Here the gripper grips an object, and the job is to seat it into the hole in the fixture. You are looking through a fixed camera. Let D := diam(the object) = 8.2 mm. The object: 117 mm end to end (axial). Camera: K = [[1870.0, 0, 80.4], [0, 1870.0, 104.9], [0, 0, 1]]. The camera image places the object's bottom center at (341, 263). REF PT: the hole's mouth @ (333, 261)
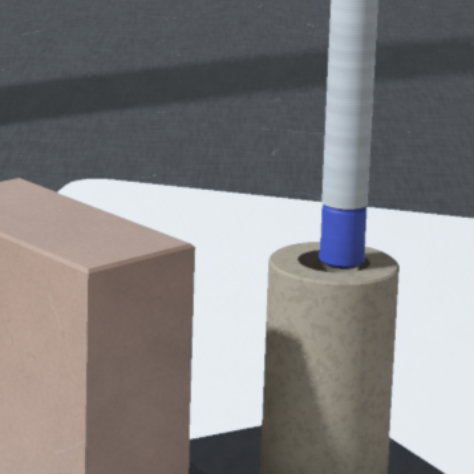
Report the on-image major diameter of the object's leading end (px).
34 px
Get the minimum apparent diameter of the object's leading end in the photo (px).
11 px
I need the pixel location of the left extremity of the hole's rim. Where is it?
(297, 258)
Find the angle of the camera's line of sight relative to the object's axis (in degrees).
71°
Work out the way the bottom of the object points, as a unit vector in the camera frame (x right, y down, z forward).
[-0.01, 0.97, 0.24]
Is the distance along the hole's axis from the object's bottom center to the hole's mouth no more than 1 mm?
yes
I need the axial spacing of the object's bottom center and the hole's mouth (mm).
0.2 mm
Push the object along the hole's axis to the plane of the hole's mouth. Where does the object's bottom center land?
(341, 264)
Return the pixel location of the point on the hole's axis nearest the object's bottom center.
(333, 260)
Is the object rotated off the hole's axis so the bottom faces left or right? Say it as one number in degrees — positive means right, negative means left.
0
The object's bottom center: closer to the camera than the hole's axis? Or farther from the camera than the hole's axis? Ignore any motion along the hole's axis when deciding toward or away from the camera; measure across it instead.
closer
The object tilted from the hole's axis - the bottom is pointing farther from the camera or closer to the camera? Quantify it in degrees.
0°
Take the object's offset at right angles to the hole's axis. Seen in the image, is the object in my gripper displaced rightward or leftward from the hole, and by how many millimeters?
Rightward, 1.5 mm
